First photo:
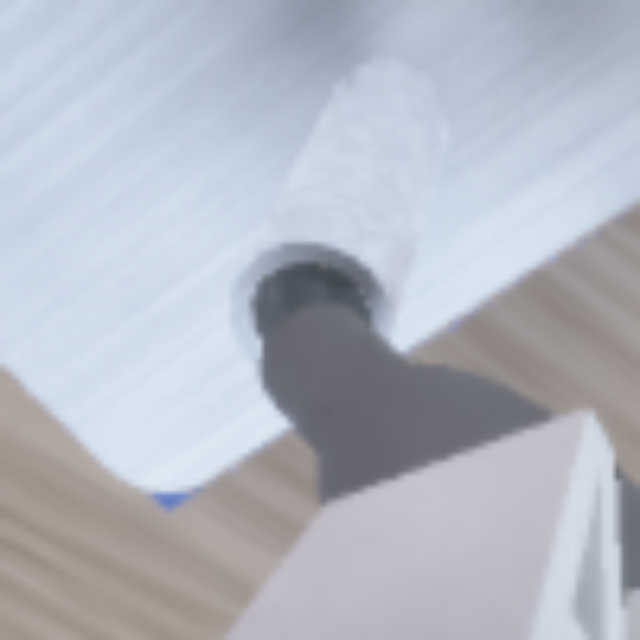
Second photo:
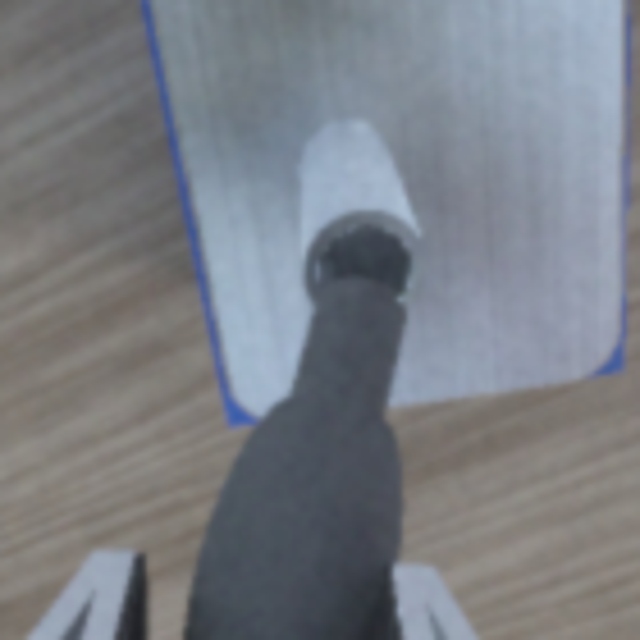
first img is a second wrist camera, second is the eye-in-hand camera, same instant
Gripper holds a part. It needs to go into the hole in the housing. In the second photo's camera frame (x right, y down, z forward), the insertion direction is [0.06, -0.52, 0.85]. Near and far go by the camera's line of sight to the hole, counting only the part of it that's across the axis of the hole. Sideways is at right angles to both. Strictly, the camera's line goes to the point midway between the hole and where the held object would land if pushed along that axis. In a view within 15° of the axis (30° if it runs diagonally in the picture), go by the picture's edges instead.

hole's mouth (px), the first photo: (311, 318)
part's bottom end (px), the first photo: (316, 359)
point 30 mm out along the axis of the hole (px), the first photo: (206, 586)
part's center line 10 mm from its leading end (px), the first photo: (379, 425)
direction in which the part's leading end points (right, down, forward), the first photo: [-0.47, -0.43, 0.77]
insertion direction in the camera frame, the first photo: [0.06, -0.52, 0.85]
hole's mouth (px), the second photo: (365, 271)
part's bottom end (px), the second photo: (361, 308)
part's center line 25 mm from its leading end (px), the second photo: (297, 566)
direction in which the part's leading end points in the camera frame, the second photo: [0.25, -0.85, 0.47]
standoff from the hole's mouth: 6 mm
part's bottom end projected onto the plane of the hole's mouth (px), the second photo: (358, 285)
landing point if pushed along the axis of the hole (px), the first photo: (331, 318)
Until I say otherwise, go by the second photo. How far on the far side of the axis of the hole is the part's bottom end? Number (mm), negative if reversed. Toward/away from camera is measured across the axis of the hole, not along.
1
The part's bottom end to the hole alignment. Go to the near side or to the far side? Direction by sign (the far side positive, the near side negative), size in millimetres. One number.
-1
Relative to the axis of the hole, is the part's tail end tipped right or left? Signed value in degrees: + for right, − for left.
-18
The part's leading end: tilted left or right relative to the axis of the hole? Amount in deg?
right, 18°
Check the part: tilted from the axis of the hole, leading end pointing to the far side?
no
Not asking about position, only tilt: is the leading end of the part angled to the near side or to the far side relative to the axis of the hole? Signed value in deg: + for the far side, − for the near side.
-26
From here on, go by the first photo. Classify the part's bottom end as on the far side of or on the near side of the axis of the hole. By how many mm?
near side, 1 mm
